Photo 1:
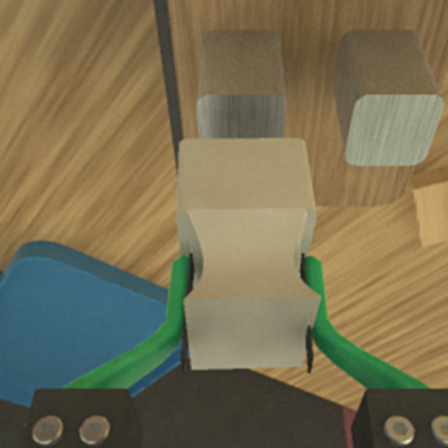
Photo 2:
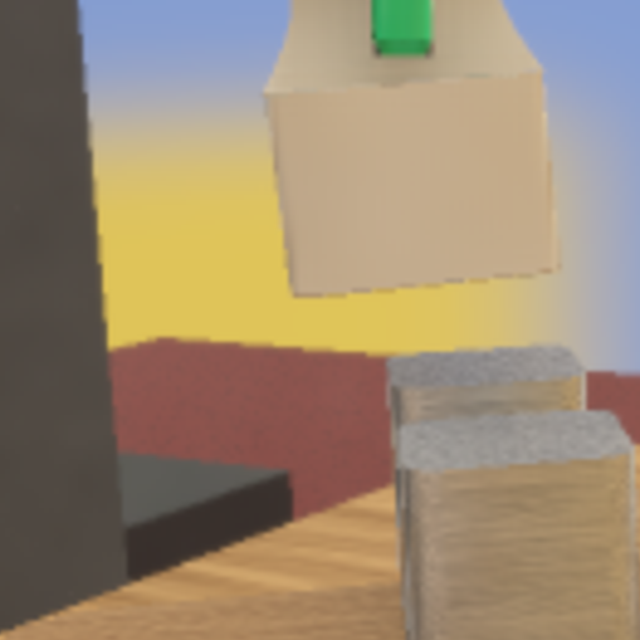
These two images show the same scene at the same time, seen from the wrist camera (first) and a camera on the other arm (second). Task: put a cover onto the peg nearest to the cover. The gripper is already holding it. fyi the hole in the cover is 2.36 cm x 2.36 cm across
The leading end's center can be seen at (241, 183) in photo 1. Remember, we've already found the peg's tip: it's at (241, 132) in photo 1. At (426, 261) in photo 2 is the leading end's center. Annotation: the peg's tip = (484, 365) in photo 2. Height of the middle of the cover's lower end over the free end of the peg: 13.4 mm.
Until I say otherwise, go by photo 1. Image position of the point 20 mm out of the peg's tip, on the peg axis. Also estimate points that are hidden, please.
(240, 181)
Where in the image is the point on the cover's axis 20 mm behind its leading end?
(244, 241)
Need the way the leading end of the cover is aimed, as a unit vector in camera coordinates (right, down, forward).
[-0.05, -0.82, 0.57]
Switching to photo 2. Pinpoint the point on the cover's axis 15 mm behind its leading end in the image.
(412, 140)
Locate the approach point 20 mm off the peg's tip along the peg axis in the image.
(475, 206)
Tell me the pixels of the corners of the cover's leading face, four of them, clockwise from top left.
(302, 251), (544, 227), (562, 272), (289, 300)
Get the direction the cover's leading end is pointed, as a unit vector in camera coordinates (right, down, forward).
[0.06, 0.97, 0.23]
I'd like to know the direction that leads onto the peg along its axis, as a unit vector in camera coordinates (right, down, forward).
[0.02, 0.98, 0.17]
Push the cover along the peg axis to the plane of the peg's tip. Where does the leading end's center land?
(432, 369)
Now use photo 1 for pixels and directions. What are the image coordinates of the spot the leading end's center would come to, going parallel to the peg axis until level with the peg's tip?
(241, 150)
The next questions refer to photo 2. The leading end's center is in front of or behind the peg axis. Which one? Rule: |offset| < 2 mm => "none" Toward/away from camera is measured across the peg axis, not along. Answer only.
none
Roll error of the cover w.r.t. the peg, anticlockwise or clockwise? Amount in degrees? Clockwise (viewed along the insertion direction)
2 deg clockwise
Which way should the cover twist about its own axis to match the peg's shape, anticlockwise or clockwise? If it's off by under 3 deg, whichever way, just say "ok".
ok
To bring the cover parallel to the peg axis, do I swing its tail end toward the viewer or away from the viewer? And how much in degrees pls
3 deg away
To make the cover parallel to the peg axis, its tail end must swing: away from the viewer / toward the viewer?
away
